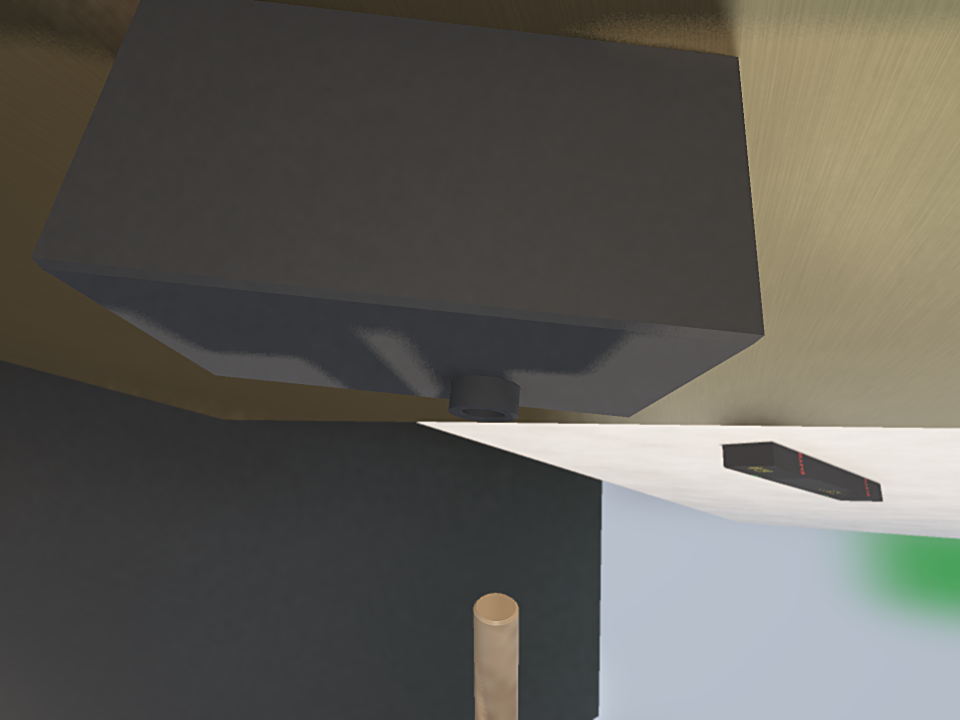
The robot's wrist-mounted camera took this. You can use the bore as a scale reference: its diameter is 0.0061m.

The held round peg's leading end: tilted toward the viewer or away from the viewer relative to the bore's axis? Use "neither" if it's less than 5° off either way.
Toward
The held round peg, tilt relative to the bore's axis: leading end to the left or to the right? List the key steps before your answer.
Leading end at (496, 606)
10 mm back along its center line: (496, 672)
If it were straight, that would be at (489, 697)
The difference has a component of 6.5 px to the right
At about 7.96 px/mm, that's 6.5 / 7.96 = 0.8 mm
Its tail end leans asin(0.8 / 10) = 5° that way, so its leading end points to the left
=> Left
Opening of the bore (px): (483, 414)
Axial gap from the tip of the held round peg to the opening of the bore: 24.5 mm
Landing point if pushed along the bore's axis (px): (510, 416)
